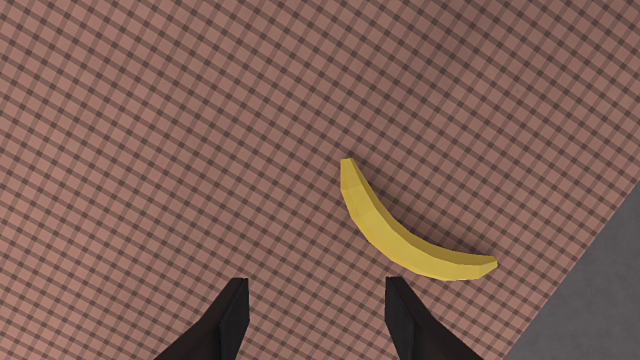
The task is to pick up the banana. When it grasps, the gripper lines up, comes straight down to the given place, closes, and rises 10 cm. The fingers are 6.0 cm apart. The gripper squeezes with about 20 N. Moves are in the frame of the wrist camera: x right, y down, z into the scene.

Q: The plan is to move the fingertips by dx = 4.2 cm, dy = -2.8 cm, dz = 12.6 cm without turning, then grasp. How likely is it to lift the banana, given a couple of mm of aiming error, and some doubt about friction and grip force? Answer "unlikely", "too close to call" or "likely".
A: too close to call

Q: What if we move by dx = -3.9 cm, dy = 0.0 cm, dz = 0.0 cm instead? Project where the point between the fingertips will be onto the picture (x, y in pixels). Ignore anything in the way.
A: (228, 299)

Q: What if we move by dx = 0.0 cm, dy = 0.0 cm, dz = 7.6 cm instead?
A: (318, 253)

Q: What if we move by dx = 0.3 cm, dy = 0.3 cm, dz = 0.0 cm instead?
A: (324, 305)

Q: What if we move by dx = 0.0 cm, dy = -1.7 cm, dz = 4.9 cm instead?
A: (318, 237)

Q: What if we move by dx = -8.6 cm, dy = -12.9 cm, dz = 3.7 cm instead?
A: (168, 48)

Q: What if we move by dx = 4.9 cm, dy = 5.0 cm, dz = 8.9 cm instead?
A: (381, 313)

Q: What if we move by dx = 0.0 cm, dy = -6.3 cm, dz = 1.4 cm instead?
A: (317, 159)

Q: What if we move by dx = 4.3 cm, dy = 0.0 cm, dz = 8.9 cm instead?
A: (374, 248)
